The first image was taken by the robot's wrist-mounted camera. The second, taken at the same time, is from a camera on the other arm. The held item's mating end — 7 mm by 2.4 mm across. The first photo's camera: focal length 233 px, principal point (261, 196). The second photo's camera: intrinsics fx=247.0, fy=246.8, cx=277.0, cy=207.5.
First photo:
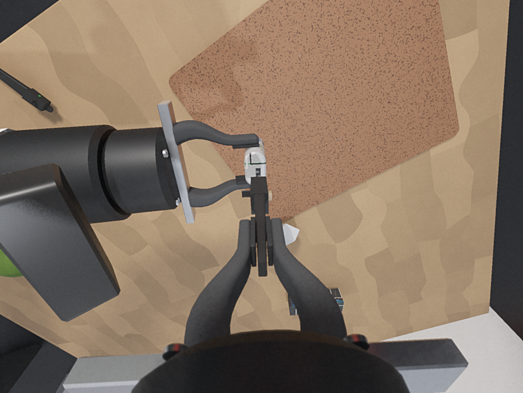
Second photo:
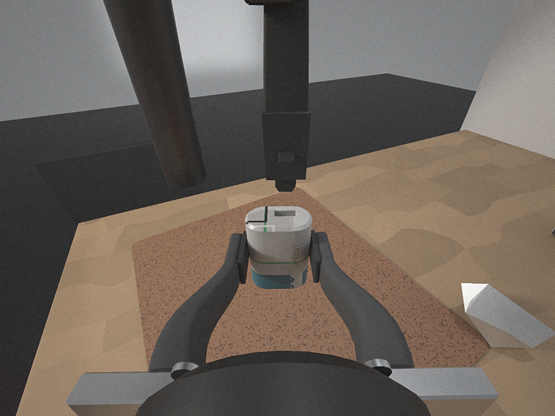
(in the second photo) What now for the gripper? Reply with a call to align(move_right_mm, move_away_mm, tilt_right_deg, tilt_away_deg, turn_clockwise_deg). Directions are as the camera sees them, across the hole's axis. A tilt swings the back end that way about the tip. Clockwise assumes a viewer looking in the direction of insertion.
align(0.0, 0.0, 0, 0, 0)
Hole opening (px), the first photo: (258, 173)
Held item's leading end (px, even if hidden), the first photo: (258, 180)
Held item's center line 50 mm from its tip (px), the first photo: (260, 231)
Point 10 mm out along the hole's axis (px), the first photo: (258, 180)
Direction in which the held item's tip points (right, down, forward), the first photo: [-0.03, -0.52, 0.86]
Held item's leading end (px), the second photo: (285, 190)
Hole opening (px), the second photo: (285, 213)
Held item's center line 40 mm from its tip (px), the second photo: (285, 57)
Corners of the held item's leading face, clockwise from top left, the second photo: (278, 189), (291, 189), (292, 191), (278, 191)
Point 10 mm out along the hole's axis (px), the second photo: (285, 190)
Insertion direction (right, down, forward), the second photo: [0.02, 0.80, 0.61]
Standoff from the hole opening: 10.1 mm
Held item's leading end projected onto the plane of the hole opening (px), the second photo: (285, 213)
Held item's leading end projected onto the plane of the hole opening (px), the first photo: (258, 173)
